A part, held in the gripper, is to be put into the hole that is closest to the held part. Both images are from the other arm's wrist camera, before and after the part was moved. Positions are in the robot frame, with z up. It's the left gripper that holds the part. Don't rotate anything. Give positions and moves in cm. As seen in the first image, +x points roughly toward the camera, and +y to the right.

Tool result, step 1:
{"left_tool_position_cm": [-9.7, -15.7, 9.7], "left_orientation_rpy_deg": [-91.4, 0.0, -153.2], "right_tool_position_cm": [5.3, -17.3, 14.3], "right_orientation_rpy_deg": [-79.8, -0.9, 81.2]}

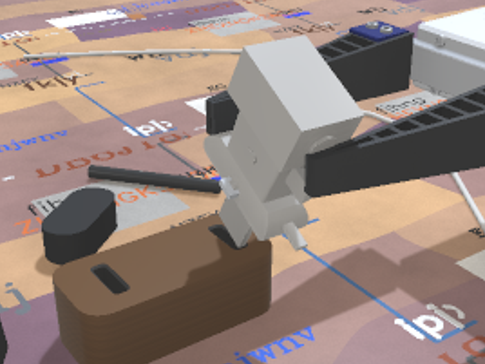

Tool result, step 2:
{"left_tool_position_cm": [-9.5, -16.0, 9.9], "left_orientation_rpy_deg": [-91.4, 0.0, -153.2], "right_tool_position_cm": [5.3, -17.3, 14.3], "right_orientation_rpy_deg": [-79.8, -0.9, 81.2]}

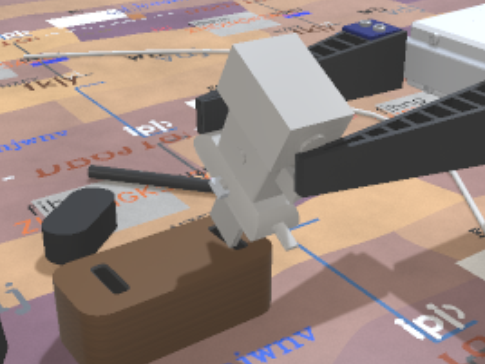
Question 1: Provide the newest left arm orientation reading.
[-91.4, 0.0, -153.2]

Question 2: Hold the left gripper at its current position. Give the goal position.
[-9.5, -16.0, 9.9]

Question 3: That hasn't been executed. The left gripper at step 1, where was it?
[-9.7, -15.7, 9.7]
